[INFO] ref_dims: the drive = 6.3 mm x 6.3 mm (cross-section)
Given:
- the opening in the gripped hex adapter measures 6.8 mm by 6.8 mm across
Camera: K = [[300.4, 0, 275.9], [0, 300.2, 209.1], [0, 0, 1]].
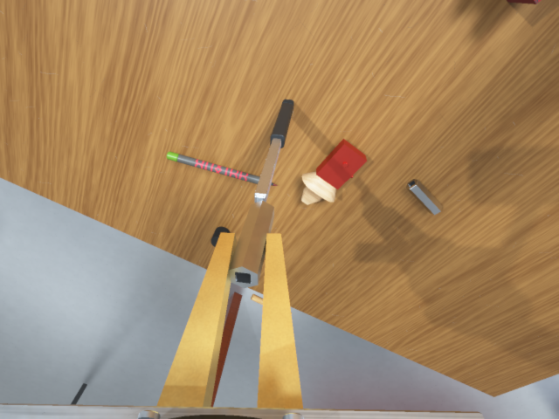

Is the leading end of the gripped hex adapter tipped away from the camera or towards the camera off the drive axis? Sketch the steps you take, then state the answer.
Leading end at (262, 210)
30 mm back along its center line: (251, 250)
If it were straight, that would be at (252, 248)
The difference has a component of 2.2 px away from the camera
At about 1.51 px/mm, that's 2.2 / 1.51 = 1.5 mm
Its tail end leans asin(1.5 / 30) = 3° that way, so its leading end points towards the camera
Answer: towards

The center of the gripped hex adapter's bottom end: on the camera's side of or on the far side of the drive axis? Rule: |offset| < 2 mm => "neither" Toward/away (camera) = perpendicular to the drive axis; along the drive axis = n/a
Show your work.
Leading end at (262, 210), drive at (259, 200)
Gap along the axis ≈ 0.7 mm
Pushed straight on, it lands at (263, 209)
Its miss has a component of 8.5 px away from the camera
Scale that way ≈ 1.47 px/mm
Offset = 8.5 / 1.47 = 5.8 mm
Answer: far side

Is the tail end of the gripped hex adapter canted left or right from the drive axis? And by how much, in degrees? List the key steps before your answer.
Leading end at (262, 210)
30 mm back along its center line: (251, 250)
If it were straight, that would be at (252, 248)
The difference has a component of 0.9 px left
At about 2.13 px/mm, that's 0.9 / 2.13 = 0.4 mm
Its tail end leans asin(0.4 / 30) = 1° that way, so its leading end points right
Answer: left, 1°
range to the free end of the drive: 16.2 cm
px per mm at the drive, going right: 1.9
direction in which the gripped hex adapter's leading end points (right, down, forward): [0.15, -0.62, 0.77]
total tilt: 3°
